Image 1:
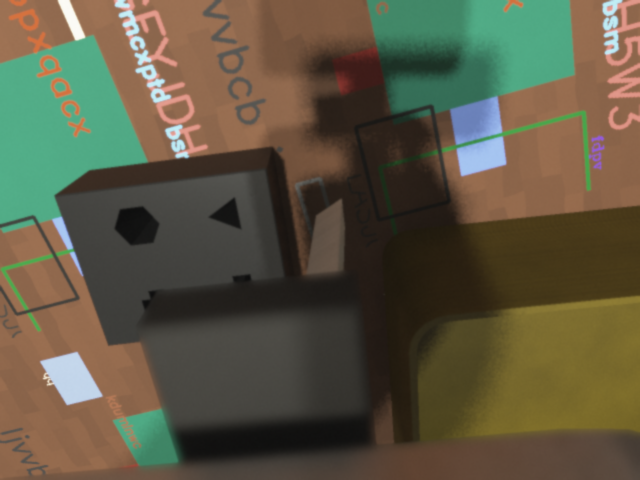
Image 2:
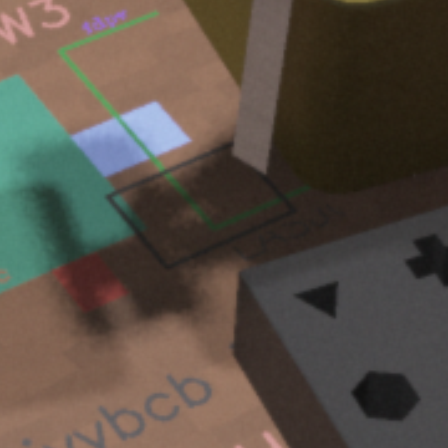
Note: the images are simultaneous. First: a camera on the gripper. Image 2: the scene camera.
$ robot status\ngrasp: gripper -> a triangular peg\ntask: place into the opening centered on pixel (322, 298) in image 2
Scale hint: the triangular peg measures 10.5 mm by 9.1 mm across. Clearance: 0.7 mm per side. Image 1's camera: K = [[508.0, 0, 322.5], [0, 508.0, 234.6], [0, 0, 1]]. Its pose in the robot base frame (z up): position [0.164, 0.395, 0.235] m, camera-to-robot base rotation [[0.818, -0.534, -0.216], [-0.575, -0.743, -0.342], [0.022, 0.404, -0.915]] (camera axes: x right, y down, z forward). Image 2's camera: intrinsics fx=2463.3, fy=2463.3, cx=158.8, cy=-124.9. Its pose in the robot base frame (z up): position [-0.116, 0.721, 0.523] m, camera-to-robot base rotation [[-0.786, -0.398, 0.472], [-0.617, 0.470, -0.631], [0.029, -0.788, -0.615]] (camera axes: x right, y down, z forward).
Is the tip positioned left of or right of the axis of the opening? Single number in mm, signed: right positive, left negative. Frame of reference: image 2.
-19.9

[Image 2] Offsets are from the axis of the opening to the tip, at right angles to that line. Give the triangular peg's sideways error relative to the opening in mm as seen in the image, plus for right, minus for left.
-19.9 mm

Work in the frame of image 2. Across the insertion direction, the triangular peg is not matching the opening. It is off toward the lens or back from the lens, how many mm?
Back from the lens, 32.6 mm.

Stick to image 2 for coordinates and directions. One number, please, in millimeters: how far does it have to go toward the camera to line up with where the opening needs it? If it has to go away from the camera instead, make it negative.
+32.6 mm

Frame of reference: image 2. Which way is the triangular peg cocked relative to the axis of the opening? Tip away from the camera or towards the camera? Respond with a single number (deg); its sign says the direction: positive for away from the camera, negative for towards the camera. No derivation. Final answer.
+3

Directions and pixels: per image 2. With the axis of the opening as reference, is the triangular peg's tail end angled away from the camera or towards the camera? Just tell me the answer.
towards

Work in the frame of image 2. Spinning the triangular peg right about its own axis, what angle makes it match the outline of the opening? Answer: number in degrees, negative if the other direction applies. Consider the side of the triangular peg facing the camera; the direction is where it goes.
0

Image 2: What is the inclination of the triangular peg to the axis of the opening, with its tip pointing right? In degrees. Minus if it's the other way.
-3
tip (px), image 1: [334, 213]
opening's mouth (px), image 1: [228, 214]
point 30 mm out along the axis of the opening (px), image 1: [213, 250]
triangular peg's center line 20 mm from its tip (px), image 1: [332, 239]
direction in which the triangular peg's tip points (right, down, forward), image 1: [0.05, -0.42, 0.90]
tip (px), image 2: [255, 158]
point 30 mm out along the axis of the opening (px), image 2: [330, 213]
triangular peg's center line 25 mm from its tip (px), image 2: [265, 91]
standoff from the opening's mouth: 14.1 mm
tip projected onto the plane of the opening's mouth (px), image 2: [252, 197]
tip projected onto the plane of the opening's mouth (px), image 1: [332, 199]

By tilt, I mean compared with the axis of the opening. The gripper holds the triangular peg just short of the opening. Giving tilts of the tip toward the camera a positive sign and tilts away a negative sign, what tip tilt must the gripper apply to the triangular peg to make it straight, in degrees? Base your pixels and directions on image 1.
-2°

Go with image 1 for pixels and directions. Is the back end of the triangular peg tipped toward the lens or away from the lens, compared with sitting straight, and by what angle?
Away from the lens, 2°

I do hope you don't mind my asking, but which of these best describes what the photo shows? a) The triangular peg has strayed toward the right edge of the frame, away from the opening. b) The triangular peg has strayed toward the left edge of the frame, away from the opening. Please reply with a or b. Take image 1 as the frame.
a
